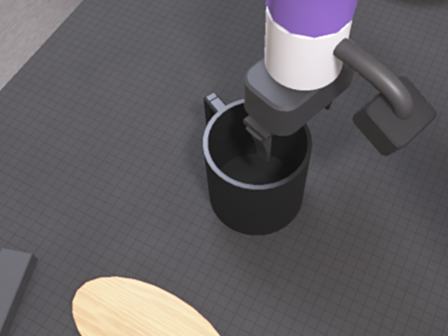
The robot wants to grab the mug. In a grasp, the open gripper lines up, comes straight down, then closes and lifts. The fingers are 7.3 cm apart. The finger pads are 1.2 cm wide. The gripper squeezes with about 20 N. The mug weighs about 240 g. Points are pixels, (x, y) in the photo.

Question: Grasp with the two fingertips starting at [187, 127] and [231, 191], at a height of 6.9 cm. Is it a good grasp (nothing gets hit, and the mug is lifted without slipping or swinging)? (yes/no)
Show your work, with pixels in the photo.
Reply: Way in: a finger hits the mug at [232, 179].
Answer: no
